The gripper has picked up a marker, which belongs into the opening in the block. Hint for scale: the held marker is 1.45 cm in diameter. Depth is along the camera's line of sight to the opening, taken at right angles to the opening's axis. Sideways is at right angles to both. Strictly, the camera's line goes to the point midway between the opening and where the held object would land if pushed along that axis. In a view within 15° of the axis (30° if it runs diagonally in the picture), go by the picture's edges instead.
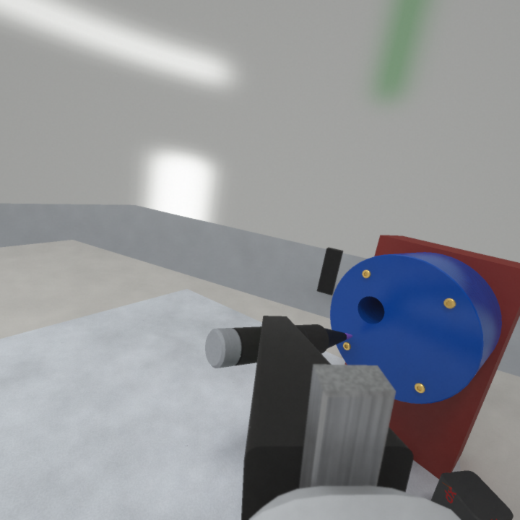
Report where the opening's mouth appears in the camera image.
(370, 310)
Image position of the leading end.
(351, 335)
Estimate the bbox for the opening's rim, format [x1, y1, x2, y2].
[357, 296, 384, 324]
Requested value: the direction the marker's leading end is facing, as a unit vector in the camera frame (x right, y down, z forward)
[0.78, 0.11, 0.61]
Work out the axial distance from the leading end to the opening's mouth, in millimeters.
6.2 mm
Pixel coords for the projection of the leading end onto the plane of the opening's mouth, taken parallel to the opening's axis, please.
(356, 333)
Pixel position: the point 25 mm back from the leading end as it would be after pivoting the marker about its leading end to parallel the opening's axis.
(325, 346)
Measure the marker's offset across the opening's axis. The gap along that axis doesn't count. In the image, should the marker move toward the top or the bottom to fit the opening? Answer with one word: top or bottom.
top
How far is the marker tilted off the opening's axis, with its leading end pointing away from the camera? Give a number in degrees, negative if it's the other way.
0
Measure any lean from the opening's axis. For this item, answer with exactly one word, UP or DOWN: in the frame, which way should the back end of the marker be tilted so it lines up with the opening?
DOWN
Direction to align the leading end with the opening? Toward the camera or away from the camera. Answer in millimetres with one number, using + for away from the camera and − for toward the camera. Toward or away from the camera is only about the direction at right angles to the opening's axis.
-14.4
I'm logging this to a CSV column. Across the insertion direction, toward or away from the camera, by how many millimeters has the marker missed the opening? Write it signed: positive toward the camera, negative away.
-14.4
